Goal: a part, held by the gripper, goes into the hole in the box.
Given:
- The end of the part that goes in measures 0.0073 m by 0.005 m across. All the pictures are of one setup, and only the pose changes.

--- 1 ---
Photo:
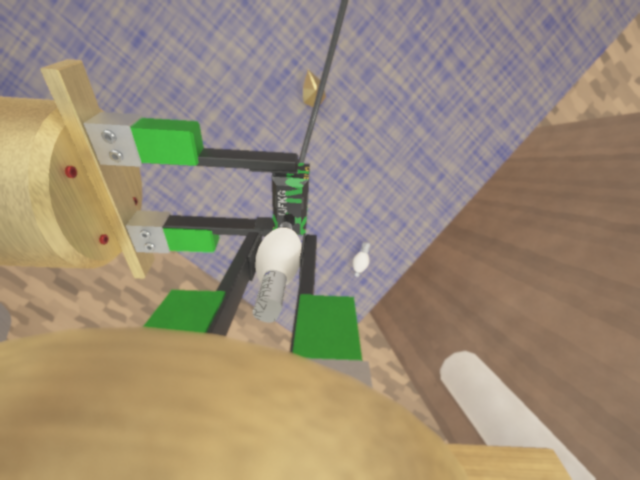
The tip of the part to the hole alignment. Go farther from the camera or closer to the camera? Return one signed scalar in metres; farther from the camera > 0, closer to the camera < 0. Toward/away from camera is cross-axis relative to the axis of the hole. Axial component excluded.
0.0045
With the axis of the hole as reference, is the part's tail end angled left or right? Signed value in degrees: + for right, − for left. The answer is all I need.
-1
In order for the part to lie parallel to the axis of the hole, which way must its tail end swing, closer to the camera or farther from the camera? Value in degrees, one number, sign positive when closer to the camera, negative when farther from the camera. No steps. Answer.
-7
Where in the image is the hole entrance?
[288, 220]
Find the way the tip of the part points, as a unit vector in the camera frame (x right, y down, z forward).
[0.02, -0.54, 0.84]

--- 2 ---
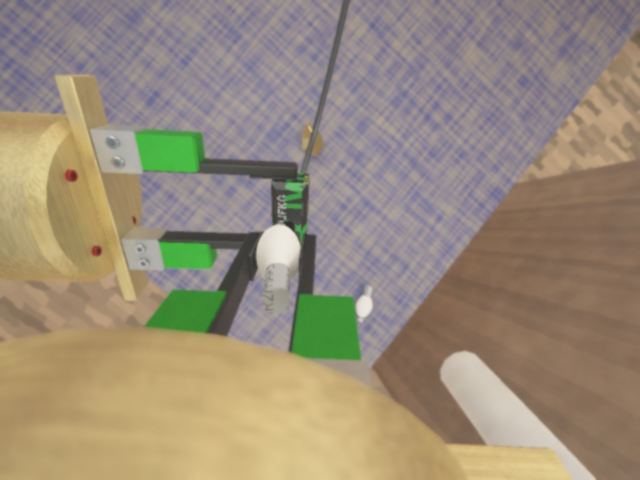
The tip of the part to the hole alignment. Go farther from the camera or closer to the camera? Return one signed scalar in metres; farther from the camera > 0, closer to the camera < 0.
0.0023
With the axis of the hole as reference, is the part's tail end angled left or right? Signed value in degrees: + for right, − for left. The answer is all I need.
5
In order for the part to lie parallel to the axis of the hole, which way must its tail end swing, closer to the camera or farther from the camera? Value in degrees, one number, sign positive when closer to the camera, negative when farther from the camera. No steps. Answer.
-3
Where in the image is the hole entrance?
[288, 228]
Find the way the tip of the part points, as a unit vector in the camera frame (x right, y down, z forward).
[-0.09, -0.46, 0.88]

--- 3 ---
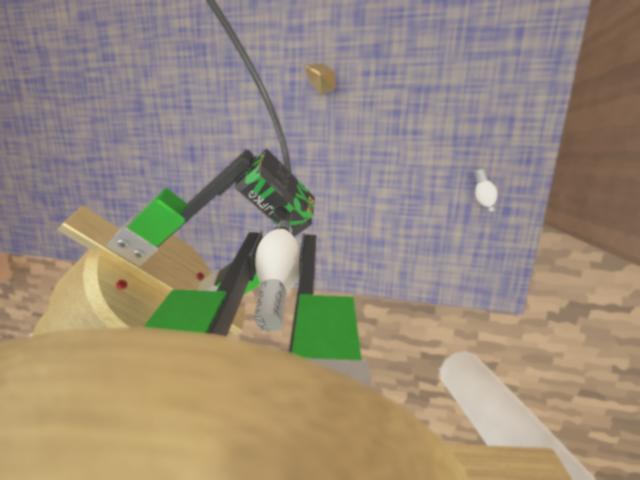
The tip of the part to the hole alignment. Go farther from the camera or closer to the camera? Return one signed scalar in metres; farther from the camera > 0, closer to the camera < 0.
-0.0045
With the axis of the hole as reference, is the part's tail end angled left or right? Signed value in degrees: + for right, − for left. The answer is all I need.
0
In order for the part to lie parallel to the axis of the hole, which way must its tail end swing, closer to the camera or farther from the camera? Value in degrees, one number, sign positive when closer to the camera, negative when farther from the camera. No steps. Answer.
0
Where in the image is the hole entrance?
[282, 213]
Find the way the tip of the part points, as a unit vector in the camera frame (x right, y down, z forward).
[0.03, -0.65, 0.76]

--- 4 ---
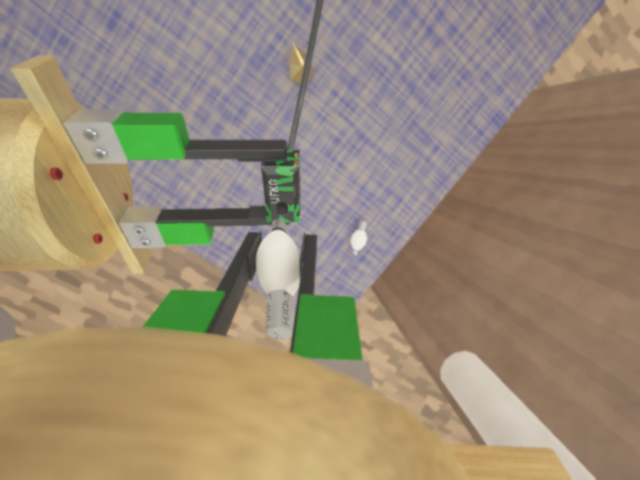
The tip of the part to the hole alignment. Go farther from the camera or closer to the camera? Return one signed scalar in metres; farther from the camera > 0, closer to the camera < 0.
0.0039
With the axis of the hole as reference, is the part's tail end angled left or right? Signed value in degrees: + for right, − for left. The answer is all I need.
5
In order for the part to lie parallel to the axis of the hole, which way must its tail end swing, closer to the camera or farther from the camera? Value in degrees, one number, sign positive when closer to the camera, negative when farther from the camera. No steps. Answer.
6
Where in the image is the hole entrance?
[281, 209]
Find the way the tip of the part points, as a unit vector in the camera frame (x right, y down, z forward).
[-0.09, -0.77, 0.63]

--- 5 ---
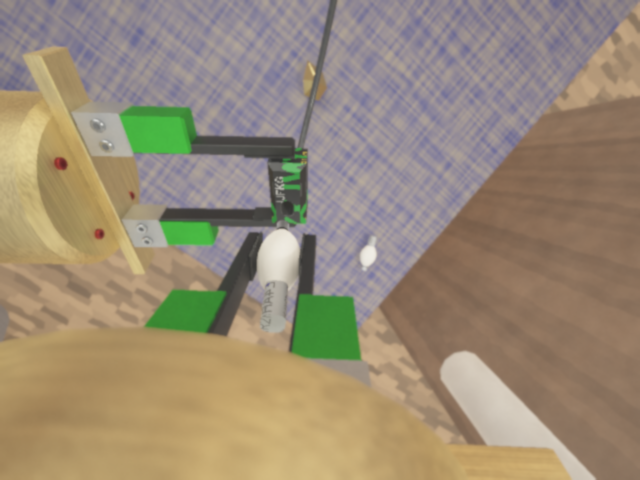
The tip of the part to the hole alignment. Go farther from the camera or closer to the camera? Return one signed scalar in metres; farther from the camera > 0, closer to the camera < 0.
-0.0015
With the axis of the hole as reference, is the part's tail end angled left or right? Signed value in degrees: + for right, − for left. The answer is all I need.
3
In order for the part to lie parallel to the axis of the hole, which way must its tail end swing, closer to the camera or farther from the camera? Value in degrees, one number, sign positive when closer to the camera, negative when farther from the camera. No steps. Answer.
0
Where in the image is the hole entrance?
[287, 208]
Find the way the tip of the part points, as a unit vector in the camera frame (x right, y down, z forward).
[-0.02, -0.66, 0.75]

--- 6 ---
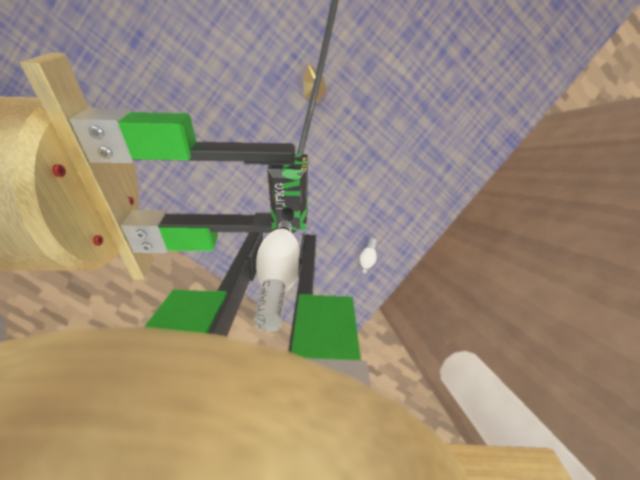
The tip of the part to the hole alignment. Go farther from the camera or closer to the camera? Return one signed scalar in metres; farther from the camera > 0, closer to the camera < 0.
0.0000
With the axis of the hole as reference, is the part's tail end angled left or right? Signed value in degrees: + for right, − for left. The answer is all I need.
0
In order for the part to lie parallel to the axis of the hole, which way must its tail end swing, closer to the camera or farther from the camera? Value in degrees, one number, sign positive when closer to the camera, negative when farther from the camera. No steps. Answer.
0
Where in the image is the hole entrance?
[287, 215]
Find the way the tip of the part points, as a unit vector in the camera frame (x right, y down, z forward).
[0.03, -0.65, 0.76]
